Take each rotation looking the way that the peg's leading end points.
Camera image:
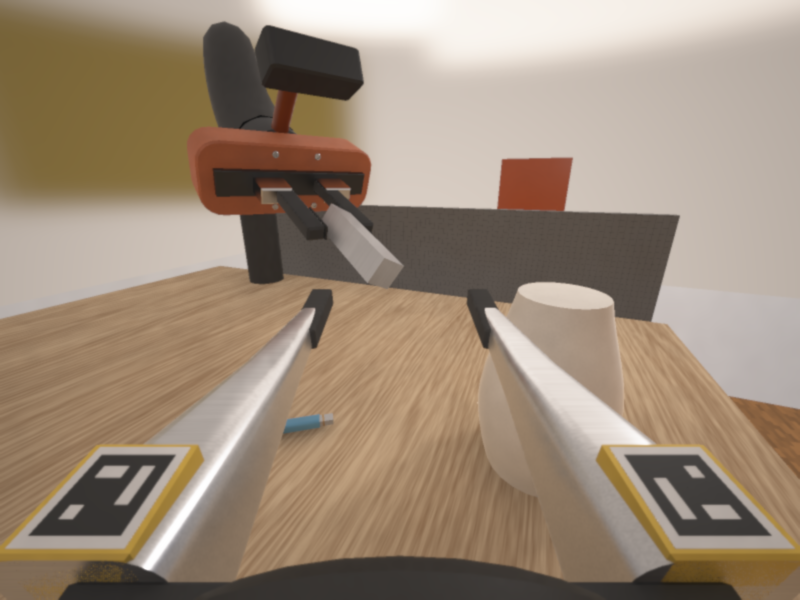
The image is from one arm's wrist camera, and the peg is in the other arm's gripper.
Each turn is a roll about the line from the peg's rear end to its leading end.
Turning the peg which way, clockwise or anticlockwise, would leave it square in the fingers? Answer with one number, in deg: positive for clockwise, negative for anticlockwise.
27
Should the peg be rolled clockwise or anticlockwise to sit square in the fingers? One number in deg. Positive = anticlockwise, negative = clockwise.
-27
